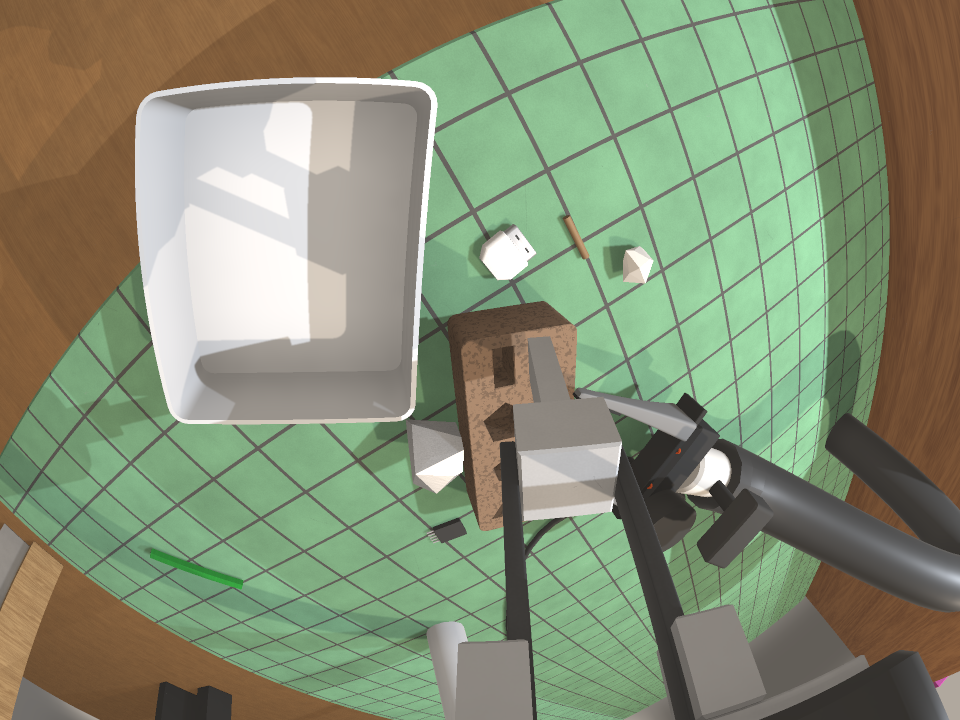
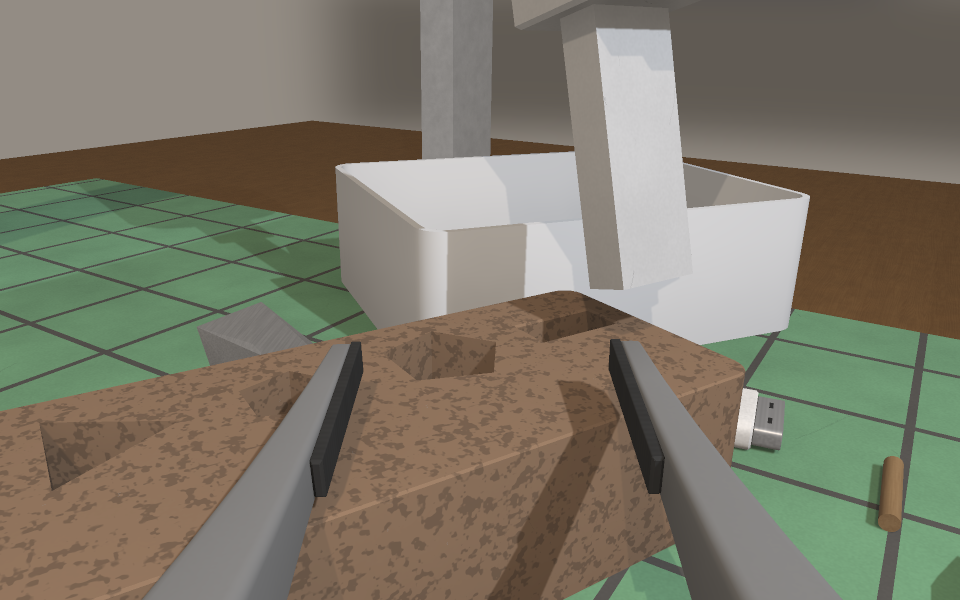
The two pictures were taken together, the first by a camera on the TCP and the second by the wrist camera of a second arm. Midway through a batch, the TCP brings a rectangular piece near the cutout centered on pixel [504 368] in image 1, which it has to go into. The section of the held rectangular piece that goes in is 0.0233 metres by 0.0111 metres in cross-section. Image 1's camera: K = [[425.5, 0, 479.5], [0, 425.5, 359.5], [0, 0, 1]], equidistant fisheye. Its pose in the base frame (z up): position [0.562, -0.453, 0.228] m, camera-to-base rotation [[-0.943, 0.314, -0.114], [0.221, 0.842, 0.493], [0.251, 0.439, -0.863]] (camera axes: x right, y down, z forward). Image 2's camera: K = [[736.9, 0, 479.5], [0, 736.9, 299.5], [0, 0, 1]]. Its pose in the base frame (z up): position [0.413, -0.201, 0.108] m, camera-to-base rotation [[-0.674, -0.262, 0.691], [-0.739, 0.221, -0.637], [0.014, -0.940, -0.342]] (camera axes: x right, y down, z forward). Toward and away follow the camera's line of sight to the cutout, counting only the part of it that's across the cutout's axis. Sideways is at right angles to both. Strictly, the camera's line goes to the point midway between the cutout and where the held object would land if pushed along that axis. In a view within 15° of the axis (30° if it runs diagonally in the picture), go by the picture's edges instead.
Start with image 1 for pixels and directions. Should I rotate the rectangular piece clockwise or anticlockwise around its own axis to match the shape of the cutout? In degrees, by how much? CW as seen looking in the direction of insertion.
2° clockwise
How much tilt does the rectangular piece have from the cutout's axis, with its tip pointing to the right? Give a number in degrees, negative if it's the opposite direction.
+13
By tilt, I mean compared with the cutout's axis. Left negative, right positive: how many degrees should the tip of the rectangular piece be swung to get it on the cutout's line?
-13°
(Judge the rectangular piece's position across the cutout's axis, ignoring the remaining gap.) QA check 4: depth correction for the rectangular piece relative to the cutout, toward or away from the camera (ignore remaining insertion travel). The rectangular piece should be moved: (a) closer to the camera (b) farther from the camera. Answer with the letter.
b
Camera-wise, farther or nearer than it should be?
Nearer
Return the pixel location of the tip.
(539, 358)
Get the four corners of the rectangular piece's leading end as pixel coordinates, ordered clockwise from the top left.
(527, 337), (550, 336), (550, 377), (529, 379)
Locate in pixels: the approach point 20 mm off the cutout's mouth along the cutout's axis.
(516, 386)
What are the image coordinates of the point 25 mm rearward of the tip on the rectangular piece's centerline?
(545, 384)
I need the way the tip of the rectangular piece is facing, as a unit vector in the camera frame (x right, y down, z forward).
[0.01, -0.47, 0.88]
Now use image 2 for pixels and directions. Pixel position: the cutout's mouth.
(567, 324)
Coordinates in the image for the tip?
(642, 281)
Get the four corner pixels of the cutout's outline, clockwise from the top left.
(516, 326), (587, 308), (617, 322), (544, 341)
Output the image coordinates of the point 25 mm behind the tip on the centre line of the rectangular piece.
(631, 175)
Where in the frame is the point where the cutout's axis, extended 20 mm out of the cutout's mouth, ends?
(571, 248)
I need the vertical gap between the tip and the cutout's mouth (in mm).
14
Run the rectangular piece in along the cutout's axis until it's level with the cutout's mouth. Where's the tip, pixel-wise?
(636, 335)
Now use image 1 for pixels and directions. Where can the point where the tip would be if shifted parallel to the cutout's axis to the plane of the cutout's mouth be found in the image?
(529, 346)
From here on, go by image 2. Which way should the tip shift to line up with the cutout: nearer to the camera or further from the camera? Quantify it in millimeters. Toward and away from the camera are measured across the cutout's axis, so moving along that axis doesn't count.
4 mm further
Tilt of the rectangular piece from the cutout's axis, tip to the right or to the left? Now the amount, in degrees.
10° right
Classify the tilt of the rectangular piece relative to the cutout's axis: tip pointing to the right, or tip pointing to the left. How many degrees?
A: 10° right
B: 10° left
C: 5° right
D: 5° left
A
